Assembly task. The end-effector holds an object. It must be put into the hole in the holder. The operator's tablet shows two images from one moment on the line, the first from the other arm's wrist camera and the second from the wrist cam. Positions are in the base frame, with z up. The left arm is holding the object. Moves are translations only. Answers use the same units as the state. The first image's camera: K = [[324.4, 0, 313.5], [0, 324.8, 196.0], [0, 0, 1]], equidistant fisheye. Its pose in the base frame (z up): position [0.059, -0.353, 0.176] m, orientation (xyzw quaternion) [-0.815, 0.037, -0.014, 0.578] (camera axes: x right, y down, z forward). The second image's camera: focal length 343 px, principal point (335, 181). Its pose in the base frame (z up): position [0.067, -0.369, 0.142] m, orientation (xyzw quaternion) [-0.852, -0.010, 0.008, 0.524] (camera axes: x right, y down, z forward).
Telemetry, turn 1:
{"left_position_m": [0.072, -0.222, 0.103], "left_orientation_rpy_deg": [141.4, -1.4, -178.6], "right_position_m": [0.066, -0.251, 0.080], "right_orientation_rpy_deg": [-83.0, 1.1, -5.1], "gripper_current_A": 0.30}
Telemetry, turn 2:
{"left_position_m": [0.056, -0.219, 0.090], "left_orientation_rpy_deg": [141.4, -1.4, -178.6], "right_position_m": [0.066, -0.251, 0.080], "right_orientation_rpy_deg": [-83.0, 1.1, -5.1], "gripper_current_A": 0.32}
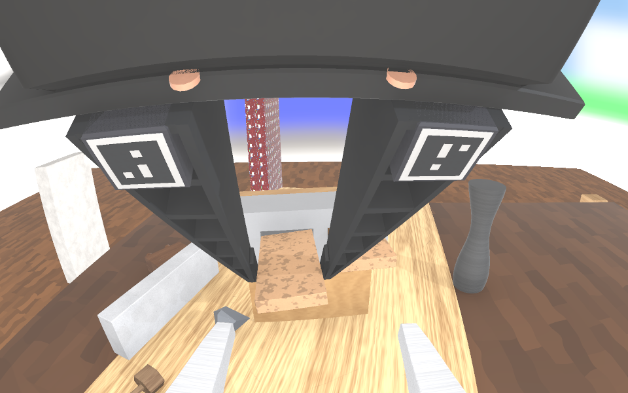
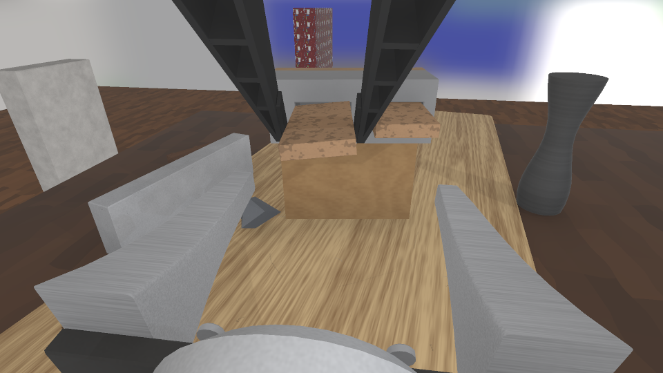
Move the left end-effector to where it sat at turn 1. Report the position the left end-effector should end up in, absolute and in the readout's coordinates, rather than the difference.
[0.072, -0.222, 0.103]

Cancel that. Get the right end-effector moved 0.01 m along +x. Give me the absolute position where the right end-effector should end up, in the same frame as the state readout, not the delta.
[0.076, -0.251, 0.080]

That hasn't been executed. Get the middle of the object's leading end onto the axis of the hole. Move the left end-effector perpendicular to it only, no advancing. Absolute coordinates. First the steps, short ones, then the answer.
Now at [0.056, -0.219, 0.090]
Move by [0.000, 0.000, -0.001]
x: 0.056 + 0.000 = 0.056
y: -0.219 + 0.000 = -0.219
z: 0.090 - 0.001 = 0.089
Final answer: [0.056, -0.219, 0.089]
